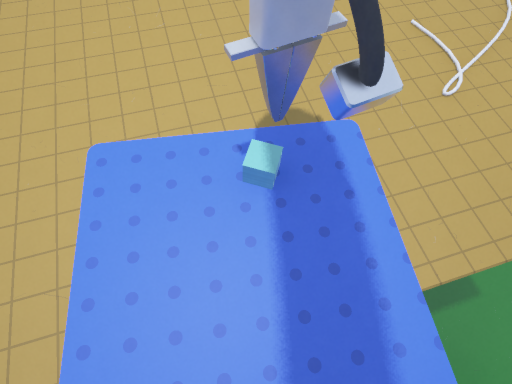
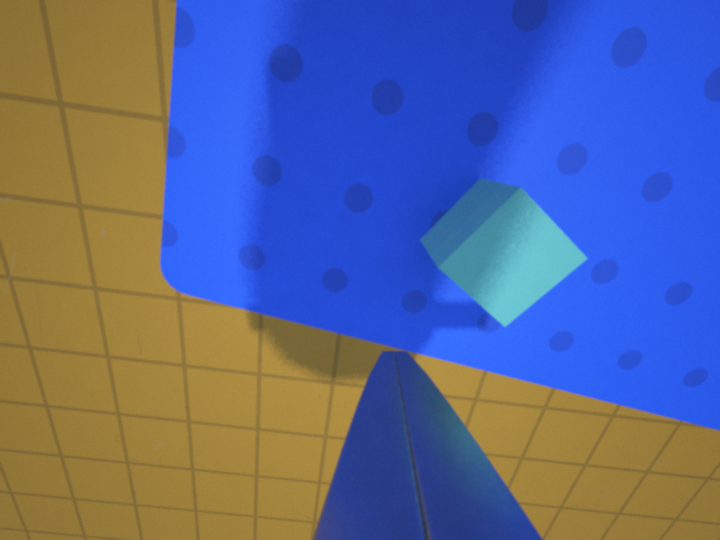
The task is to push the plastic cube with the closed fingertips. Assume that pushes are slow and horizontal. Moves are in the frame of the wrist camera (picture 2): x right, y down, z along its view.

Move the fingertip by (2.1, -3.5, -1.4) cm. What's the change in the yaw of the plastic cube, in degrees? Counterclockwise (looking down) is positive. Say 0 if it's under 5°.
-22
